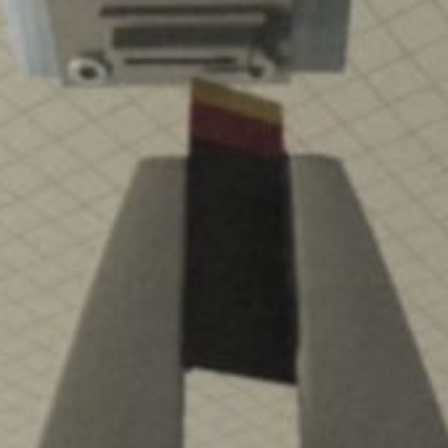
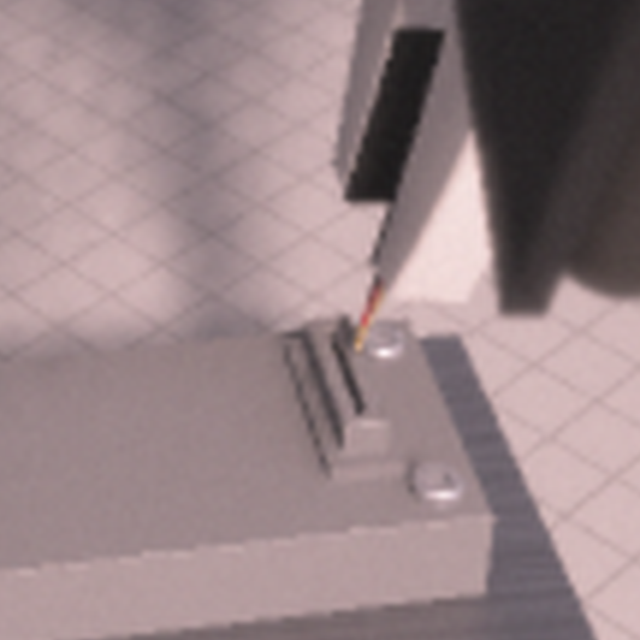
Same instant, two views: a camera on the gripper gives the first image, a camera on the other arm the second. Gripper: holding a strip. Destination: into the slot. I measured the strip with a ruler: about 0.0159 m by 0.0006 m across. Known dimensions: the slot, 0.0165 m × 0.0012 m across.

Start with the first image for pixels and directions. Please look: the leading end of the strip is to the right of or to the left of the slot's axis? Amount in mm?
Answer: 8 mm right
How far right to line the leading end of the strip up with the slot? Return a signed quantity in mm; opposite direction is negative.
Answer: -8
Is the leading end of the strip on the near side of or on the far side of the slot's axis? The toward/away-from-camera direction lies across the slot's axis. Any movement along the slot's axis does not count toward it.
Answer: far side
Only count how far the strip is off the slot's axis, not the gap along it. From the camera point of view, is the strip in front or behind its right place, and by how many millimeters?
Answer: Behind, 5 mm
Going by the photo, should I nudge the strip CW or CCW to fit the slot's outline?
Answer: Nudge it 30° CCW.
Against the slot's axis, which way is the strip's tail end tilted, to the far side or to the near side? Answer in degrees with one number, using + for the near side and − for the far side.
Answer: -9
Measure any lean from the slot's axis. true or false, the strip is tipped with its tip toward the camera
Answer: true
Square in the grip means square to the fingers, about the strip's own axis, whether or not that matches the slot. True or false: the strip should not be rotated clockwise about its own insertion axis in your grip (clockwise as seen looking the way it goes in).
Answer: True
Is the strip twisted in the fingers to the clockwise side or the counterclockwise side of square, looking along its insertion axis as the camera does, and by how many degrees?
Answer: the clockwise side, 30 degrees
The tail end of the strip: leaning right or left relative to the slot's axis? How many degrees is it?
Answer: 0 degrees
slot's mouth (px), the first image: (182, 62)
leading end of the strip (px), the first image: (236, 90)
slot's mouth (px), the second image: (345, 367)
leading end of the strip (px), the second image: (372, 317)
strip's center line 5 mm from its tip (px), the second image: (380, 286)
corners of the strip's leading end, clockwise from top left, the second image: (385, 284), (389, 285), (358, 351), (353, 349)
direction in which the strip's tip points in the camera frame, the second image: [-0.12, 0.82, 0.56]
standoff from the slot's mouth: 1 mm
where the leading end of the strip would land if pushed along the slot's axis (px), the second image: (371, 322)
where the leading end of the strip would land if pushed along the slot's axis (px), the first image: (236, 86)
